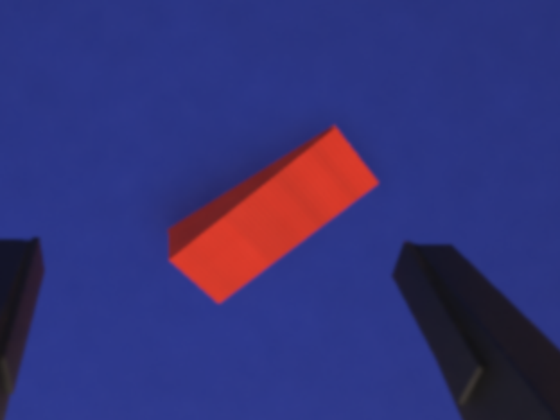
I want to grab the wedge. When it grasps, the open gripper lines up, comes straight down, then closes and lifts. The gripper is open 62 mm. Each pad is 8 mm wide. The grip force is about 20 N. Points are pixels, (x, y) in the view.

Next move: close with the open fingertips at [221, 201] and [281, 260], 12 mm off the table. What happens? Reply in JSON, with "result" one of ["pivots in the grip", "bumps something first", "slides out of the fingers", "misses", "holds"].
{"result": "holds"}
